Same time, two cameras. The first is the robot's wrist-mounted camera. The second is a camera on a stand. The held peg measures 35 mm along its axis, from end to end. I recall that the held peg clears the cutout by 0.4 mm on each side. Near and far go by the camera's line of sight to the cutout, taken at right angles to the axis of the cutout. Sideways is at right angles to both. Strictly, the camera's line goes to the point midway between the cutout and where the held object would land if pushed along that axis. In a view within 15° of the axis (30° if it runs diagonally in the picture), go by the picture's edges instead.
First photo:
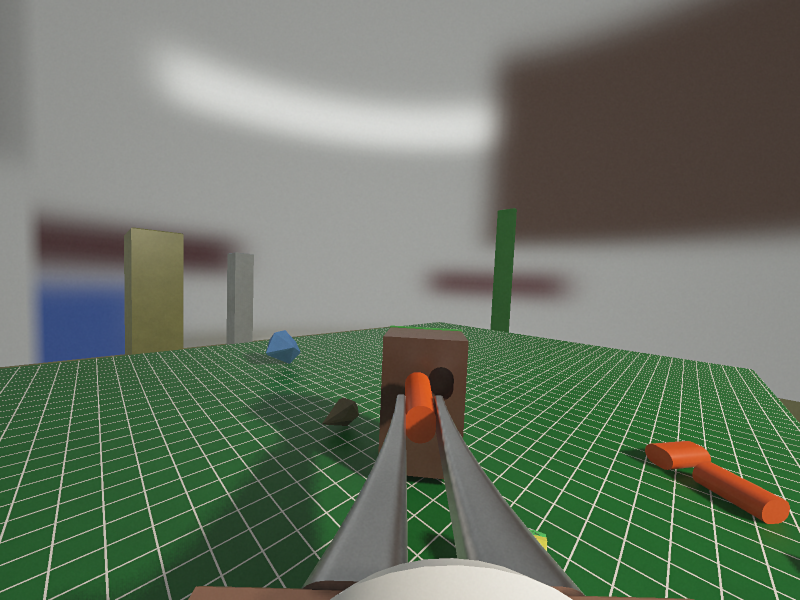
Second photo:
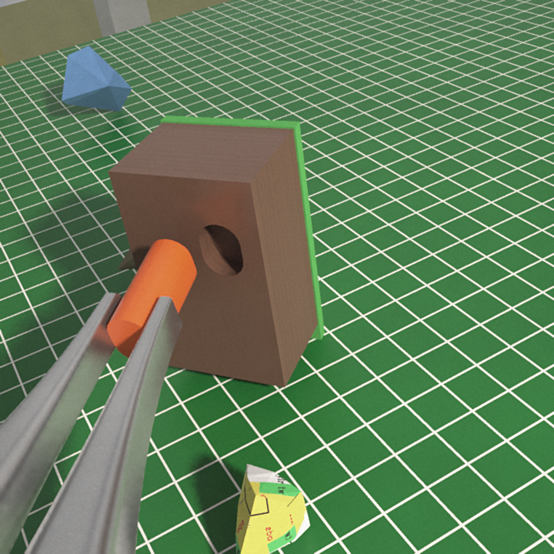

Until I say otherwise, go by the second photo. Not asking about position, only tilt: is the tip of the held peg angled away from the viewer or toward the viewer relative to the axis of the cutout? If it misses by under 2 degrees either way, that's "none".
toward
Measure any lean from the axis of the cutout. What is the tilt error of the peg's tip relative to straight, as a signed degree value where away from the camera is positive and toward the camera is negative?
-3°
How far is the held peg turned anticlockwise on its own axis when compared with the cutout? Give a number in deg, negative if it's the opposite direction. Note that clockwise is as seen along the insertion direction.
1
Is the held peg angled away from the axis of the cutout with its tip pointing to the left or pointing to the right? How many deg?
left, 9 degrees
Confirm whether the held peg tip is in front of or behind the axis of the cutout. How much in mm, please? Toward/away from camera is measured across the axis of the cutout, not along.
behind, 9.8 mm
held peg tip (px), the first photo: (417, 388)
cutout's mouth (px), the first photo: (441, 383)
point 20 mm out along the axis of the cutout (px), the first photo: (442, 396)
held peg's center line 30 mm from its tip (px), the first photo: (420, 418)
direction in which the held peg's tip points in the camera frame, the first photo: [0.01, -0.20, 0.98]
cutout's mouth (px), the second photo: (221, 250)
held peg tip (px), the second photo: (173, 261)
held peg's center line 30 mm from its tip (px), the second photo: (138, 329)
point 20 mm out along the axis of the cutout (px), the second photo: (194, 286)
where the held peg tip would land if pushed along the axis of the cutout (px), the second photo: (184, 248)
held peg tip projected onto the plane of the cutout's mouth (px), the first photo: (417, 383)
